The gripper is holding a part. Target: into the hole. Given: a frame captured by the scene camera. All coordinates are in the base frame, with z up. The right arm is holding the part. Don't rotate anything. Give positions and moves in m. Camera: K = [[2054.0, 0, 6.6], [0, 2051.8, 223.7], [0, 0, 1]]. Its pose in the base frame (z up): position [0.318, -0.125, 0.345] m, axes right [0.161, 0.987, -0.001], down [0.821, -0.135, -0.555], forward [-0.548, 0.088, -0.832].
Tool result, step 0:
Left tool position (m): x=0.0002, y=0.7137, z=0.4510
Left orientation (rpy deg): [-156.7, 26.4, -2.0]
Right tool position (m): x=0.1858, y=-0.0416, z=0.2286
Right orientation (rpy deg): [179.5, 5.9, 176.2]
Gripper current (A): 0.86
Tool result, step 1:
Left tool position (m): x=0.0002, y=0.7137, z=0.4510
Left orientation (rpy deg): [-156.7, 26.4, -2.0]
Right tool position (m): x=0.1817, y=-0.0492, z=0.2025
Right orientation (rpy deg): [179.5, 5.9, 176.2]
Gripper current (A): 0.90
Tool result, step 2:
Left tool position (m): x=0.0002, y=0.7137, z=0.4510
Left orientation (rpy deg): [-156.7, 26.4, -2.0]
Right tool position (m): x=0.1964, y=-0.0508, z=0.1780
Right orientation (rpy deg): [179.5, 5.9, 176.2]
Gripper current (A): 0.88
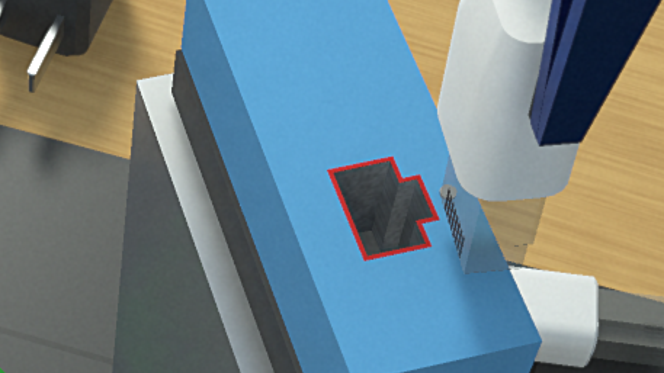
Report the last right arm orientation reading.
[179.5, 5.9, 176.2]

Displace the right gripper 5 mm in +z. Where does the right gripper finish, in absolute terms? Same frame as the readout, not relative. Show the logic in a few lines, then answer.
Now at x=0.1964, y=-0.0508, z=0.1780
Move by x=0.0000, y=0.0000, z=0.0050
x: 0.1964 + 0.0000 = 0.1964
y: -0.0508 + 0.0000 = -0.0508
z: 0.1780 + 0.0050 = 0.1830
Answer: x=0.1964, y=-0.0508, z=0.1830

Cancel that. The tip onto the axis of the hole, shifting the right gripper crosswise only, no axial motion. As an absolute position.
x=0.1888, y=-0.0601, z=0.1780
